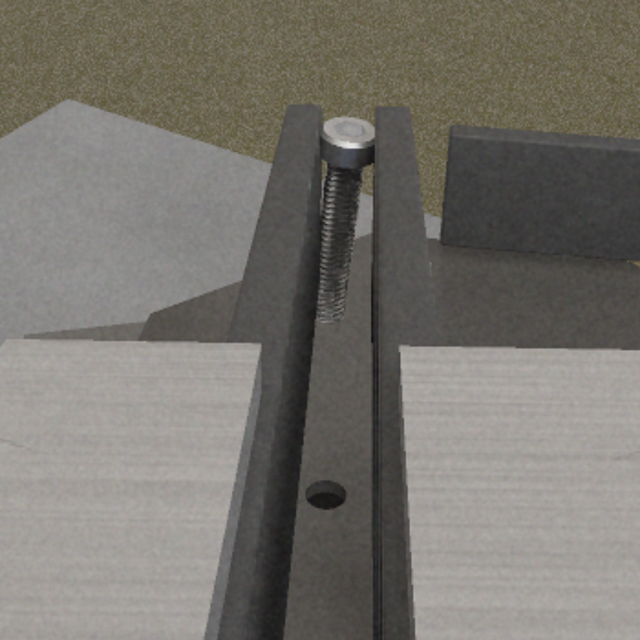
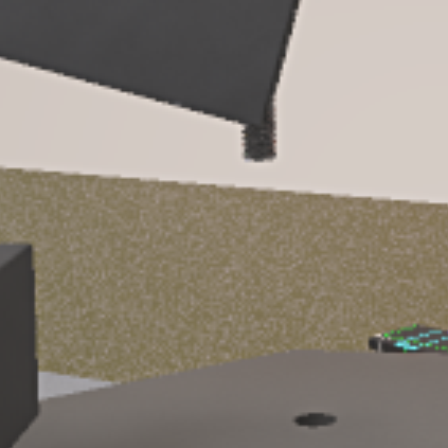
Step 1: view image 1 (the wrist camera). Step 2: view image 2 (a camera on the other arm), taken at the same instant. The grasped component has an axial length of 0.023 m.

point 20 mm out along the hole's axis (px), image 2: (313, 251)
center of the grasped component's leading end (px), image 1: (325, 313)

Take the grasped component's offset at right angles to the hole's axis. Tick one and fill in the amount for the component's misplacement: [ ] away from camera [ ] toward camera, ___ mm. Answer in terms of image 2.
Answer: Away from camera, 0.9 mm

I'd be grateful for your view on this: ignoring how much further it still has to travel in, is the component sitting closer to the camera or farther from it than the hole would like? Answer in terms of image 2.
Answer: farther
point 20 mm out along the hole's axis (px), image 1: (330, 360)
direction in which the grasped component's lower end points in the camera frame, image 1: [-0.12, 0.88, 0.45]
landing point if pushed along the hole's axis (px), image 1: (318, 529)

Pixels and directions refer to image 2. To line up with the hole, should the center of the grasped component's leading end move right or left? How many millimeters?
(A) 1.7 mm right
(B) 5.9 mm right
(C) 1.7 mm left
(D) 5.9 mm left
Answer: B

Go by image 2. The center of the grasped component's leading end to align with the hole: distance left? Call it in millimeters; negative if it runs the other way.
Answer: -5.9
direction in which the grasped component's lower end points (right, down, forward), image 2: [-0.01, 0.97, 0.26]
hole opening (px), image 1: (325, 494)
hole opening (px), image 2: (314, 419)
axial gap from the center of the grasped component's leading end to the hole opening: 30.7 mm
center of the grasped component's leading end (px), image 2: (259, 158)
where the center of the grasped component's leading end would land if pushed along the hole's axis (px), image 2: (263, 418)
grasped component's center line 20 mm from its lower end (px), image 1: (346, 153)
